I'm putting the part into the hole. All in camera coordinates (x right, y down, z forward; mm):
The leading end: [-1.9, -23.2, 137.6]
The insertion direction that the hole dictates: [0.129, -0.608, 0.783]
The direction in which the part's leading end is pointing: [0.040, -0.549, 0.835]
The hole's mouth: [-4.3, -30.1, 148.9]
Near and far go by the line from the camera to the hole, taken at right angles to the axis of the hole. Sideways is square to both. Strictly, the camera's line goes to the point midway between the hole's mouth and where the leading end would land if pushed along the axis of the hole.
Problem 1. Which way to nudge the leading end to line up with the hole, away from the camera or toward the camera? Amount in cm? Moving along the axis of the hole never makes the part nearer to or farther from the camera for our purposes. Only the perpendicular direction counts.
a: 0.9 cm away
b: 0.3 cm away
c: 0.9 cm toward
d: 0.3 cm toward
b
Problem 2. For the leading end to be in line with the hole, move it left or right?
Left
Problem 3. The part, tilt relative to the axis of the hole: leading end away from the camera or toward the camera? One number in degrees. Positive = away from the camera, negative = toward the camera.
6
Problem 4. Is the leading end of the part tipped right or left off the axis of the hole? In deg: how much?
Left, 4°
